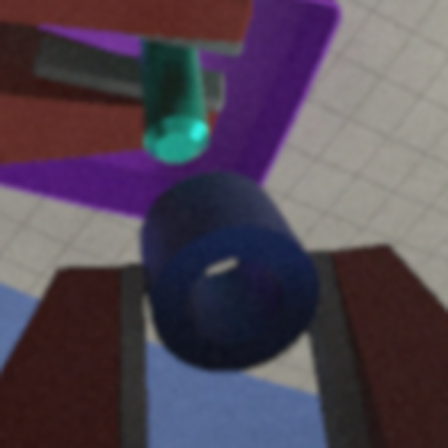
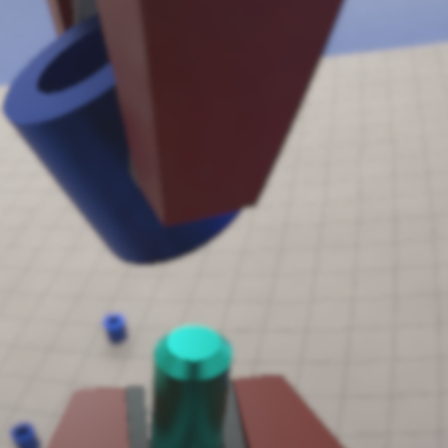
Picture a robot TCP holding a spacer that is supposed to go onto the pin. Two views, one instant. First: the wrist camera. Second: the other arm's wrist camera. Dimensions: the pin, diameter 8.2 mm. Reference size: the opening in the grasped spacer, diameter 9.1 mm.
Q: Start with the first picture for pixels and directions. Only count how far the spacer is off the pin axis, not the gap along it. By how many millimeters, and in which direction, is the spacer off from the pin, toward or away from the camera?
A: 0.6 mm toward the camera

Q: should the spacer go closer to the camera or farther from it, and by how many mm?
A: farther from the camera, 0.6 mm

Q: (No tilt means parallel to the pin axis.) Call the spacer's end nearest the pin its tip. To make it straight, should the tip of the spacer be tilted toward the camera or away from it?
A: The tip should be tilted 29° toward the camera.

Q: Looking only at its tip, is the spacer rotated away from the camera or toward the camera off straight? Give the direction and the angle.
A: Away from the camera, 29°

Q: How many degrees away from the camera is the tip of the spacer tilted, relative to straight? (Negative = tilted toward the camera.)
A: 29°

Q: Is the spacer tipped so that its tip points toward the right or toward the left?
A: Its tip points toward the left.

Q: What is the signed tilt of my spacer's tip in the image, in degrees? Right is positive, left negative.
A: -5°

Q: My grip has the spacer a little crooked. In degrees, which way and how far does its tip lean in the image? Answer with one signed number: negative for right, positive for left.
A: 5°

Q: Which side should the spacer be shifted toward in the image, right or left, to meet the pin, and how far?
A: Left, 2.9 mm

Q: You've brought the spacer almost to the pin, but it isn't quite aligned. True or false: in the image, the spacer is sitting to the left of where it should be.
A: False

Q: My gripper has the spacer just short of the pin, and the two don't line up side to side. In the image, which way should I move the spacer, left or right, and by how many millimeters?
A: Left, 2.9 mm
